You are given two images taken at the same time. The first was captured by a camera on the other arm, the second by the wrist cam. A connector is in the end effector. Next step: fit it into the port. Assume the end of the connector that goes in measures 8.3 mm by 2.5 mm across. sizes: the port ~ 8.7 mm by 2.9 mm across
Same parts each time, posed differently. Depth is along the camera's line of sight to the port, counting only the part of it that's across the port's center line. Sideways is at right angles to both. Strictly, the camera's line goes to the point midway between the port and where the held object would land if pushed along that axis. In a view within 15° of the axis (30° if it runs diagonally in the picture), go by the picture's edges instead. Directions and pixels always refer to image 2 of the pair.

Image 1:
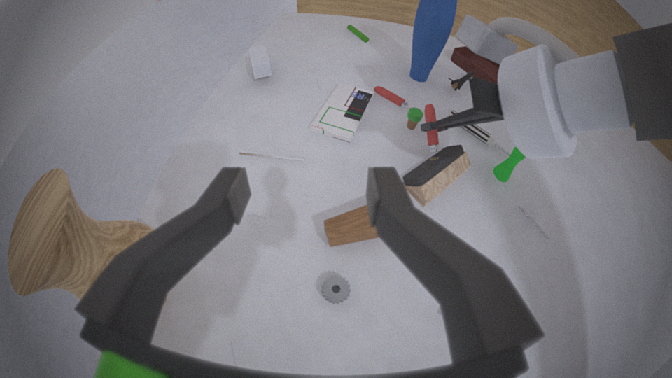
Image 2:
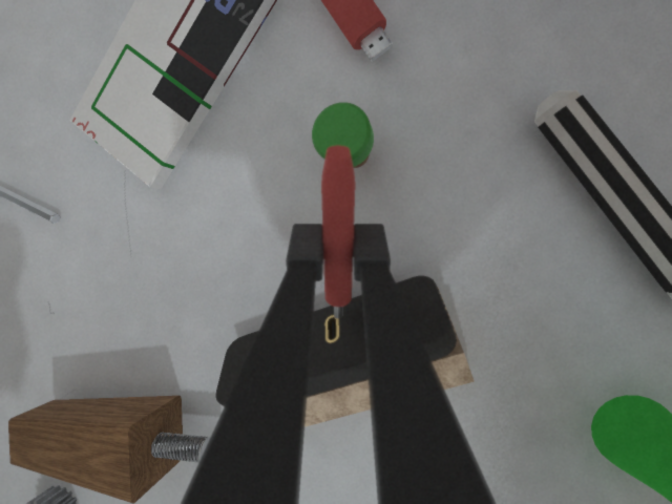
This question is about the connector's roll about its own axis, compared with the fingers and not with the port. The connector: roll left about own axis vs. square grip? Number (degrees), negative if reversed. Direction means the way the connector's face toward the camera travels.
0
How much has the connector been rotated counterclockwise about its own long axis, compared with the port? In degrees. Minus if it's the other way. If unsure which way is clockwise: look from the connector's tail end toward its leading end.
-2
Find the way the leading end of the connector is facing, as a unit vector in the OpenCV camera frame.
[0.00, 0.80, 0.59]

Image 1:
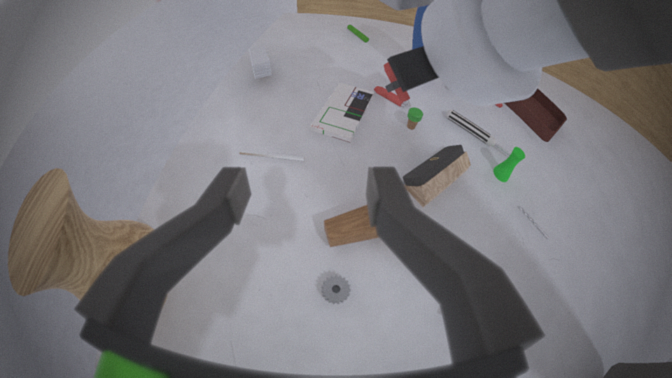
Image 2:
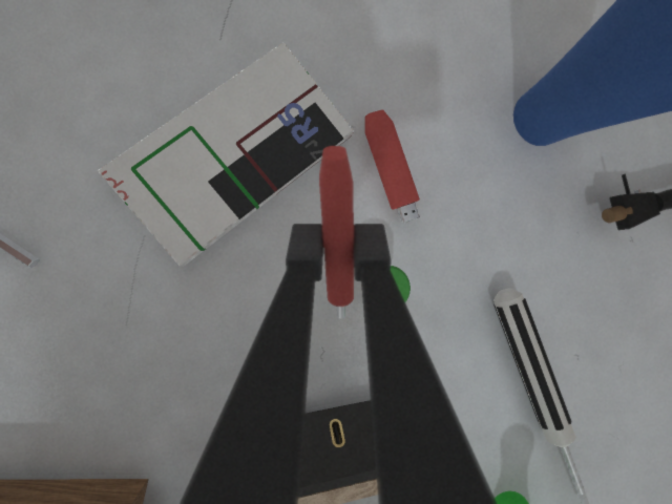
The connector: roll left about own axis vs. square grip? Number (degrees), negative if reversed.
-3
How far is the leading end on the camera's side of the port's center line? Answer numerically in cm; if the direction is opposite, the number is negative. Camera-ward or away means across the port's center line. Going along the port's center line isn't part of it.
-1.0
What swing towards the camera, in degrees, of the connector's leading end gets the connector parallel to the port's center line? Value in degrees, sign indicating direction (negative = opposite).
0
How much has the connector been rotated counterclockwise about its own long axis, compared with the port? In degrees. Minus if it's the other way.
-9
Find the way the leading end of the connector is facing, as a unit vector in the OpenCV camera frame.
[0.03, 0.80, 0.60]

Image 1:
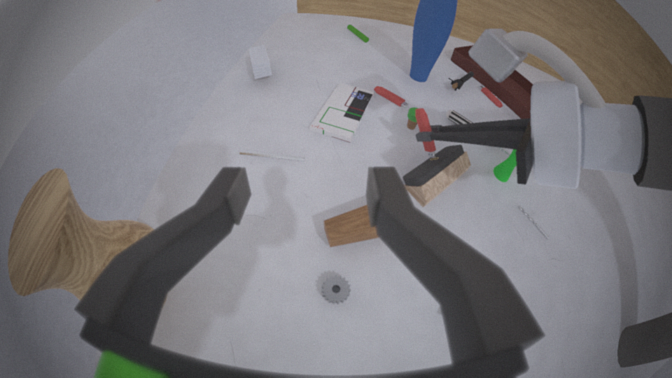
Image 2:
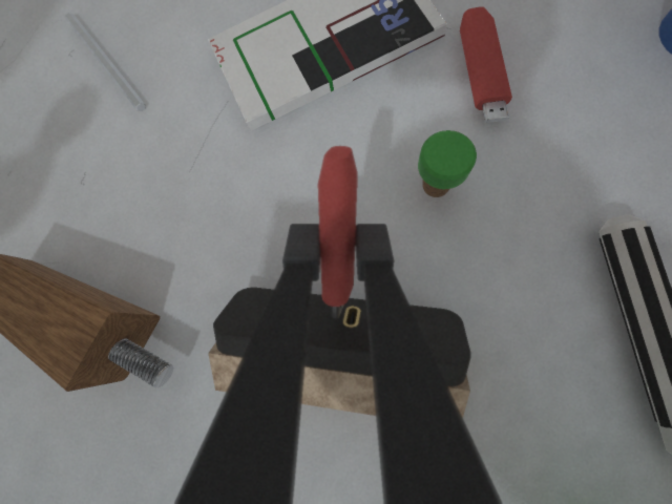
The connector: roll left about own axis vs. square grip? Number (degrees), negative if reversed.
16
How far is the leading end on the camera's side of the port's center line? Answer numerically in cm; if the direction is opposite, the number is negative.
0.2
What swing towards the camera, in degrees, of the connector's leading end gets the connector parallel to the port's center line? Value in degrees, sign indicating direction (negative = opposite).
10
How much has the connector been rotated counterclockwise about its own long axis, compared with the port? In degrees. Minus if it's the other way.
-7
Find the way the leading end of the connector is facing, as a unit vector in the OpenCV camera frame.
[0.00, 0.80, 0.59]

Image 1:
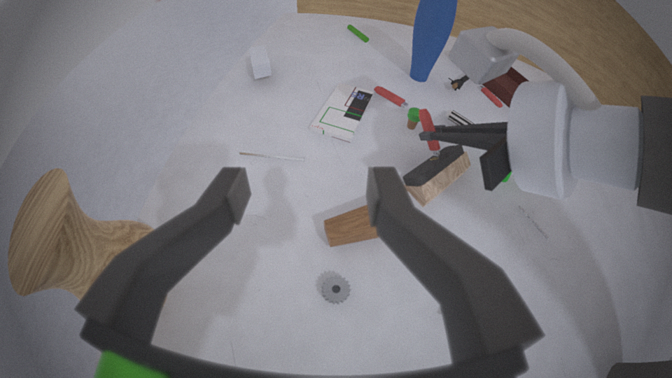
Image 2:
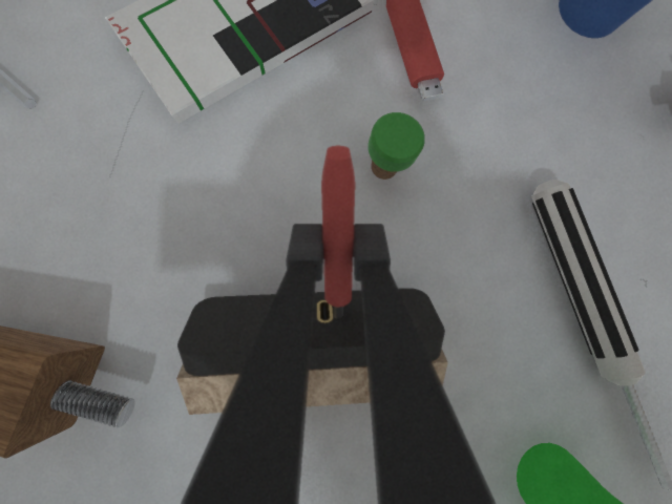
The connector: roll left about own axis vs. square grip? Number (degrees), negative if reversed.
0
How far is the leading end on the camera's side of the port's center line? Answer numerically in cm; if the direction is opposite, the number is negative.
0.1
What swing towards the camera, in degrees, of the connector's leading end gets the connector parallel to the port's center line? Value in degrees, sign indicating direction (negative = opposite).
6
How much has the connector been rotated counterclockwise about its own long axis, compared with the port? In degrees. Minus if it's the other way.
-4
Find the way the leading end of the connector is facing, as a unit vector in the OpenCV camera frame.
[0.00, 0.80, 0.59]

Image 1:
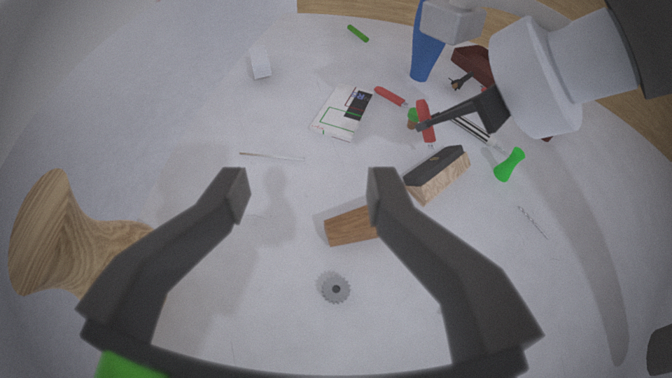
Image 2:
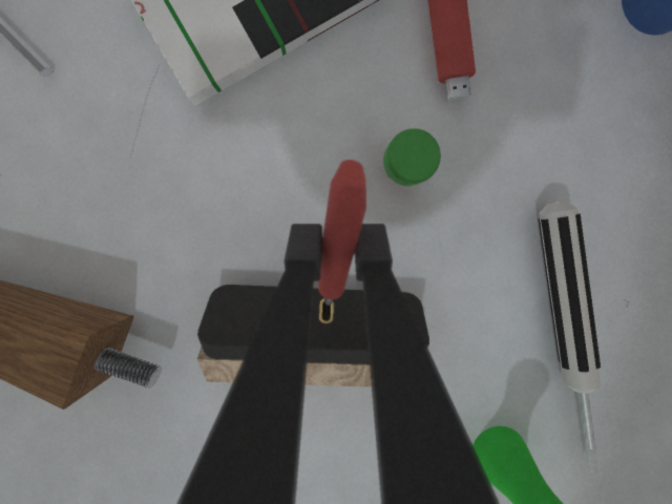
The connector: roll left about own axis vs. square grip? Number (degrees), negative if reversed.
-5
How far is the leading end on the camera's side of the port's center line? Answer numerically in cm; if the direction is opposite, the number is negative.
0.2
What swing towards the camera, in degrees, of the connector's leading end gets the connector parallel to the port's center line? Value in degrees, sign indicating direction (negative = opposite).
8
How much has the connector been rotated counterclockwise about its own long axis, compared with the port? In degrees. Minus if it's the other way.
6
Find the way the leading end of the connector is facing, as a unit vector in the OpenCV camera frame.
[-0.13, 0.61, 0.78]
